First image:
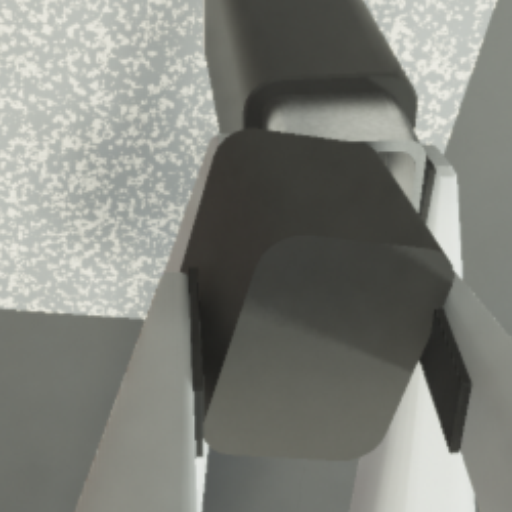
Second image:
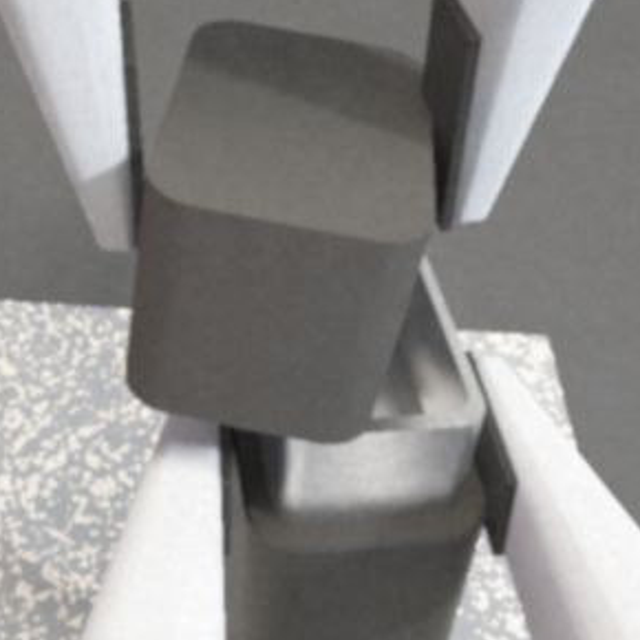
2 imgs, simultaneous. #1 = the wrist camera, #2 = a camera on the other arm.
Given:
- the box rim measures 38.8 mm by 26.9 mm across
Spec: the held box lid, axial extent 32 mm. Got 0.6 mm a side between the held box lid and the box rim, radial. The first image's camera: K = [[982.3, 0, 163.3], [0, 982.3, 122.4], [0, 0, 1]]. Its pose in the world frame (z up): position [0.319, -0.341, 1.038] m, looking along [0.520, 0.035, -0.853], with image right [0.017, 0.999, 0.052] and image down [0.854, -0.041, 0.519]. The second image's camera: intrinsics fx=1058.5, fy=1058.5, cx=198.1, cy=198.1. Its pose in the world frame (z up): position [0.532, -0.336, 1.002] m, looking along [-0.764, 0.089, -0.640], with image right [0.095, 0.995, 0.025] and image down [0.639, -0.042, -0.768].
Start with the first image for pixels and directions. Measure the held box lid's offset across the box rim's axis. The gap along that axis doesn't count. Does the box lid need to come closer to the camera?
No.
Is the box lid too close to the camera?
Yes.
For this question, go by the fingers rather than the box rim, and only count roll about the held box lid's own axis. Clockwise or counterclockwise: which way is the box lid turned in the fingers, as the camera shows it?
clockwise
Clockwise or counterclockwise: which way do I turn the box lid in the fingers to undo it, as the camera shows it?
counterclockwise
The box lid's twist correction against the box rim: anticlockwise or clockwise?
The twist correction is anticlockwise.
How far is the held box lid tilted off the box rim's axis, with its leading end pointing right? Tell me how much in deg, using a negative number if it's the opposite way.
-6.0
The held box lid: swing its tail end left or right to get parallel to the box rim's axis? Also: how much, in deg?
left, 6.0°
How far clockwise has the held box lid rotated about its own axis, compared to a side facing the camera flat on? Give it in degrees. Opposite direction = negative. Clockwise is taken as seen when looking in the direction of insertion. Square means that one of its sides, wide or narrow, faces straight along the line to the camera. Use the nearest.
35.2
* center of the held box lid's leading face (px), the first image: x=274, y=237
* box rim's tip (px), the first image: x=344, y=231
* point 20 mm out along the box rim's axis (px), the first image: x=369, y=301
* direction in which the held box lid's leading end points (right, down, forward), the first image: [-0.15, -0.48, 0.87]
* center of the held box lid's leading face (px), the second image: x=260, y=311
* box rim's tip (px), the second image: x=356, y=322
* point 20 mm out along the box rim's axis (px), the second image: x=373, y=211
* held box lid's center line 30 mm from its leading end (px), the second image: x=298, y=130
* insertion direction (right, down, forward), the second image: [-0.01, 0.79, 0.61]
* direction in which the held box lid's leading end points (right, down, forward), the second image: [-0.12, 0.80, 0.59]
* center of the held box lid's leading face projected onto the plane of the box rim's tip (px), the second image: x=259, y=323
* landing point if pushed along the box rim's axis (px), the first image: x=272, y=230
